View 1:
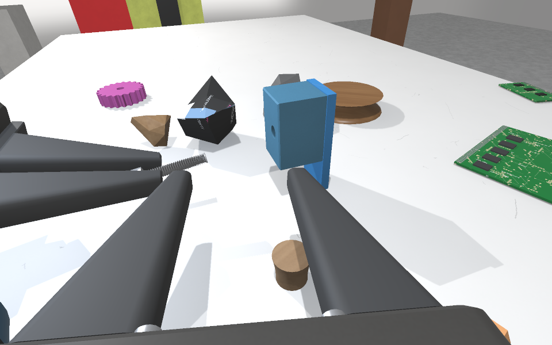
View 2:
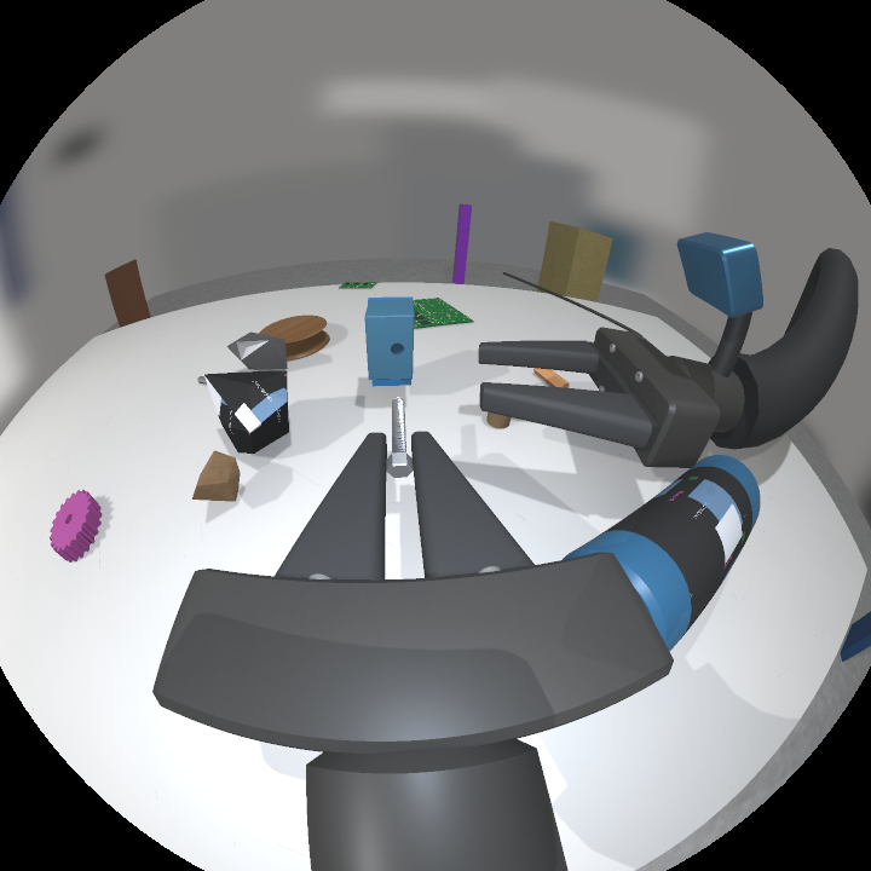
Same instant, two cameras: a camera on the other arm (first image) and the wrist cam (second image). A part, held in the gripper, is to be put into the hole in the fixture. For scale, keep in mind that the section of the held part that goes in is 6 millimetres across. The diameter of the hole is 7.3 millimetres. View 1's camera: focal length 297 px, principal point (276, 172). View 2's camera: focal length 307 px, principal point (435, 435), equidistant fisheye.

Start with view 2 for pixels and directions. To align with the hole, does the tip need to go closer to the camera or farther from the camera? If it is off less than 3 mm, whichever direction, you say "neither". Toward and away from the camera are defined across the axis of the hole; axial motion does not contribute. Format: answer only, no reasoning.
closer

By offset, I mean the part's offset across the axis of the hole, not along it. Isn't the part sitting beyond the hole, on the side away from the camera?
Yes

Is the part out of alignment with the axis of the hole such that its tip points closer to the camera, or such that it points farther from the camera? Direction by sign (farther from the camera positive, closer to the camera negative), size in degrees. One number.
-7

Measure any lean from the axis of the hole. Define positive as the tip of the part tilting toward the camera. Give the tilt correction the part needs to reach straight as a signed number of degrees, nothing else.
-7
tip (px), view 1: (206, 157)
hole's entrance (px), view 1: (273, 132)
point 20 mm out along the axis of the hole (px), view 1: (237, 138)
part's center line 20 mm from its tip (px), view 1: (168, 169)
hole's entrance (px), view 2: (397, 349)
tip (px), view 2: (398, 401)
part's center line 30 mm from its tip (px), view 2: (399, 454)
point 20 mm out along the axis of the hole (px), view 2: (397, 367)
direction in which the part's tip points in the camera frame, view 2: [-0.10, -0.77, 0.63]
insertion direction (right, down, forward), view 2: [-0.11, -0.68, 0.73]
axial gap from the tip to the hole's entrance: 38.2 mm
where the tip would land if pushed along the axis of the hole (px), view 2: (397, 361)
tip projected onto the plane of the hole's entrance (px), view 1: (273, 144)

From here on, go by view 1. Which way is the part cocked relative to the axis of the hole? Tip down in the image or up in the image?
up

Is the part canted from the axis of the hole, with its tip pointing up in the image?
yes

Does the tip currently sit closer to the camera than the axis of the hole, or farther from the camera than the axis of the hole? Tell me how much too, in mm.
farther, 3.9 mm
